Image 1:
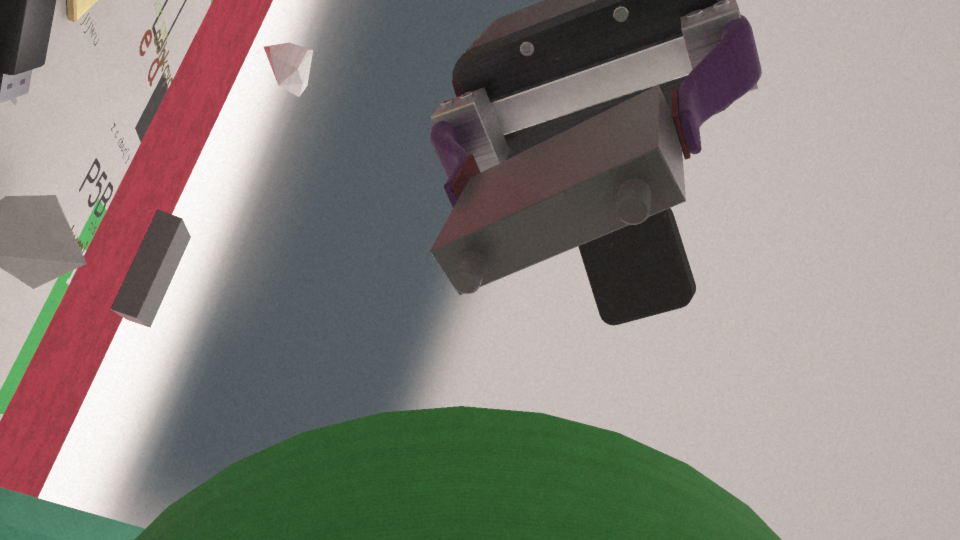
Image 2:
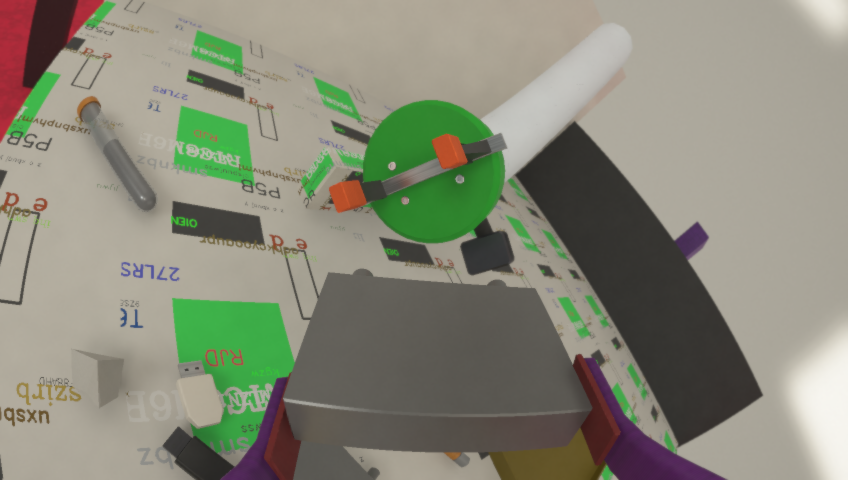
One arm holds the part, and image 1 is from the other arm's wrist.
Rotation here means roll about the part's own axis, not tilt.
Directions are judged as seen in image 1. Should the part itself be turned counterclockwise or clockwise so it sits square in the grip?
Clockwise
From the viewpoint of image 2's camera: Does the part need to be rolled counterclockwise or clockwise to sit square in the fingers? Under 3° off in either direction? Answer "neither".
Counterclockwise
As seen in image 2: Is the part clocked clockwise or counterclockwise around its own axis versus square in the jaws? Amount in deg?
9° clockwise
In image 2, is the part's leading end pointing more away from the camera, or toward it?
Away
